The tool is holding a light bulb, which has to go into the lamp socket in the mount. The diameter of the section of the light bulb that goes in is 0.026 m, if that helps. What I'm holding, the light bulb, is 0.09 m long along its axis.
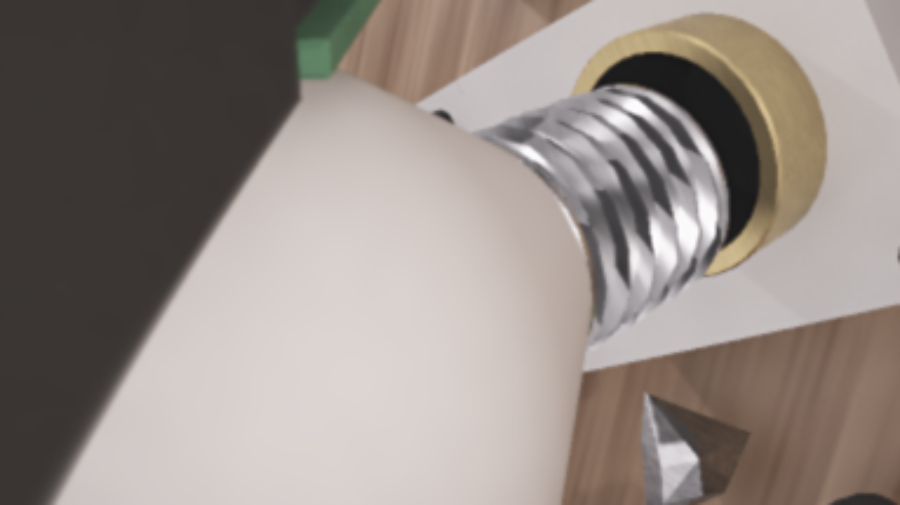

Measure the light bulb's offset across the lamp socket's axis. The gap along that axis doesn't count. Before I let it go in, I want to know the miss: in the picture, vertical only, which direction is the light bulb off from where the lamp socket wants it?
Down
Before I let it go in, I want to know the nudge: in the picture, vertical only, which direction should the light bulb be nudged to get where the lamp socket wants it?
Up
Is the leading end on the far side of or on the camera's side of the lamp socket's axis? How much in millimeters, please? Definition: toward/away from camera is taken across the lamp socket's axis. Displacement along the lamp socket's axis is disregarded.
Camera's side, 1.9 mm
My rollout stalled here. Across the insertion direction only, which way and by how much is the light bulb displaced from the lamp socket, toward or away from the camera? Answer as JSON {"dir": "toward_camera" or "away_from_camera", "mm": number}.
{"dir": "toward_camera", "mm": 1.9}
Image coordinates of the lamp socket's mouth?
(665, 157)
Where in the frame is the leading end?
(640, 187)
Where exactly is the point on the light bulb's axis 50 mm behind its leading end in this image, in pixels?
(296, 364)
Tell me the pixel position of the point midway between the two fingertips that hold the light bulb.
(311, 320)
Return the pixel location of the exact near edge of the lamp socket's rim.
(746, 117)
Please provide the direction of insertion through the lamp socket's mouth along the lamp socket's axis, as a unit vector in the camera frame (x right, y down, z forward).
[0.64, -0.37, 0.67]
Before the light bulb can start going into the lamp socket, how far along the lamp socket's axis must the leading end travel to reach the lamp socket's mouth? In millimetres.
9.2 mm
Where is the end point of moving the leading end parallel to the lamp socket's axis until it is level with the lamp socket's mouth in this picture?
(683, 165)
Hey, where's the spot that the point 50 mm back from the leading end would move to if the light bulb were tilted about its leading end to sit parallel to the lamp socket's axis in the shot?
(296, 364)
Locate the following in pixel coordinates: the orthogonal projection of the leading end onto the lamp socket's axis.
(622, 178)
